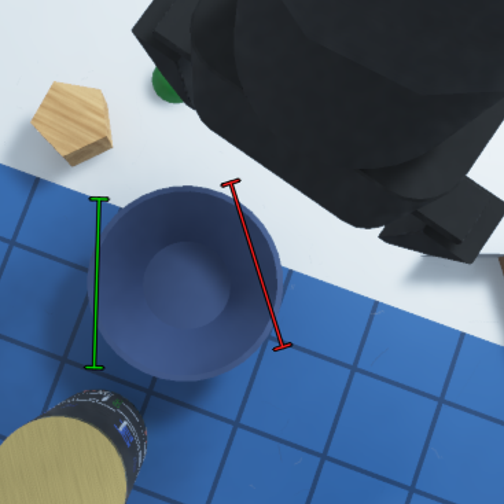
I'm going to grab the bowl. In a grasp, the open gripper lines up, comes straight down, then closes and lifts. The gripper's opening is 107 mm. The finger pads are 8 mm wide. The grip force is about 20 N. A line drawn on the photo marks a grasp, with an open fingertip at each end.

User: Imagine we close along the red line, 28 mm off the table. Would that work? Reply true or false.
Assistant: false
